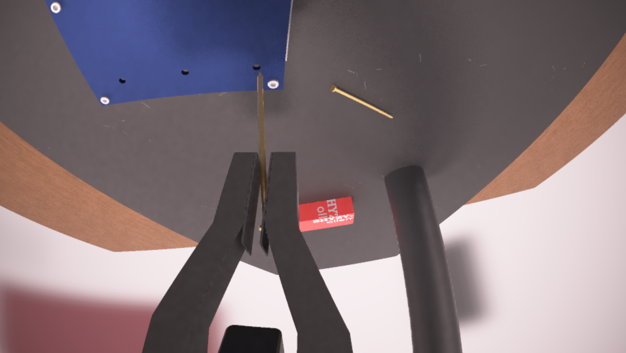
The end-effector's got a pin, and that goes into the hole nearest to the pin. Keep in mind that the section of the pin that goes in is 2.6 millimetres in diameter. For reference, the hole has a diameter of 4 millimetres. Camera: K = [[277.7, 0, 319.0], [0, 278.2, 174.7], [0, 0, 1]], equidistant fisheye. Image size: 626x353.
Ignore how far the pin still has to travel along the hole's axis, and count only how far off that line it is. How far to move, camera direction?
1.2 mm away from the camera.
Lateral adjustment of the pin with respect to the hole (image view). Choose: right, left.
Left
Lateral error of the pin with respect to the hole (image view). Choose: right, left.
Right
